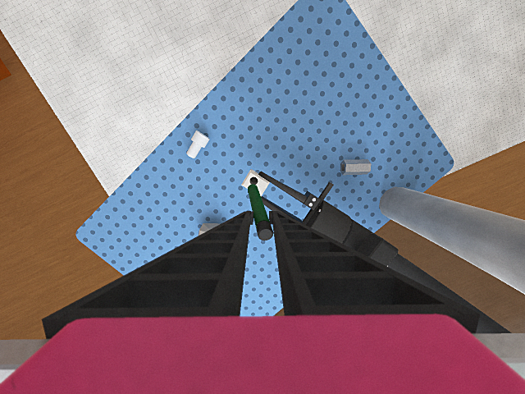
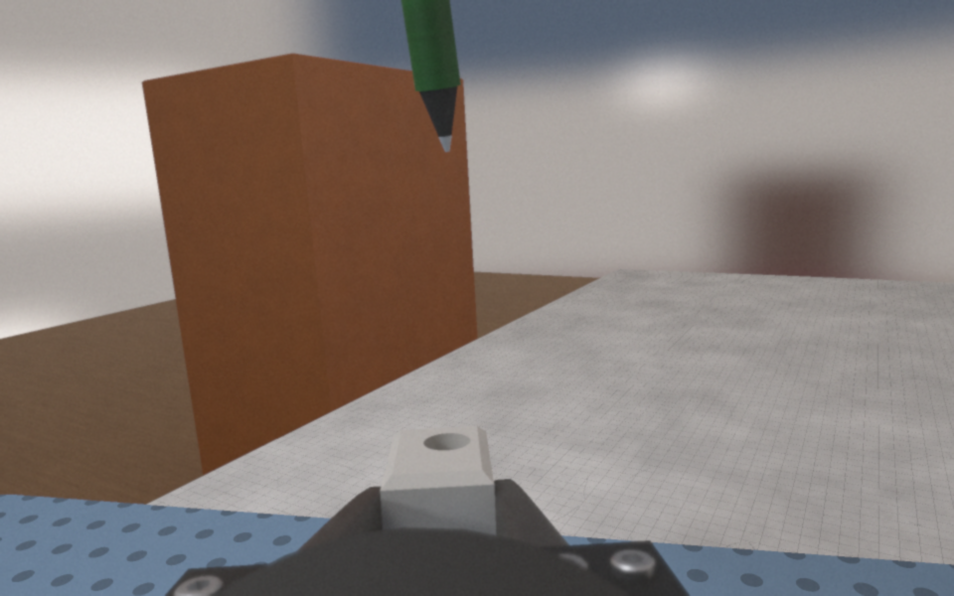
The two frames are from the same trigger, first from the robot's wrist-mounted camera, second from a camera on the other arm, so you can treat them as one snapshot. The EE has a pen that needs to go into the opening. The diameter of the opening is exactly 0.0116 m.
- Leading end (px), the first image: (251, 184)
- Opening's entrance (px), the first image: (253, 181)
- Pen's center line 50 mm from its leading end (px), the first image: (256, 203)
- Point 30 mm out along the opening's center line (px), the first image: (253, 183)
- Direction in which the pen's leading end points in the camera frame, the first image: [-0.14, -0.37, 0.92]
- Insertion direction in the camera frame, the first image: [-0.01, -0.18, 0.98]
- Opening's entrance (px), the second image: (447, 441)
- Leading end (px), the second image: (447, 151)
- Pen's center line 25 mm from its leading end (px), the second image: (430, 36)
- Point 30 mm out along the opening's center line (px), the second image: (441, 321)
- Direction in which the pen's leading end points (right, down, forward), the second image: [0.13, 0.92, 0.37]
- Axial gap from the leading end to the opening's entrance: 70 mm
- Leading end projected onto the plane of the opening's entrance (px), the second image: (460, 437)
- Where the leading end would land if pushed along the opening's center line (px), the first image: (253, 178)
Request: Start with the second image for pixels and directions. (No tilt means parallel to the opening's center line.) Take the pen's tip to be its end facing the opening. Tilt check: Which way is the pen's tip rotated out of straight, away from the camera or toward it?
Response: The tip is rotated 12° away from the camera.
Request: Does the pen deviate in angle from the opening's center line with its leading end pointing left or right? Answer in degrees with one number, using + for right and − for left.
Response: 6
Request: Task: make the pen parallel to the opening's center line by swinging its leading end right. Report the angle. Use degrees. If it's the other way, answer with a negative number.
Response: -6
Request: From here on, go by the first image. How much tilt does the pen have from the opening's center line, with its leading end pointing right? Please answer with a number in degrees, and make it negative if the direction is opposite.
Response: -8
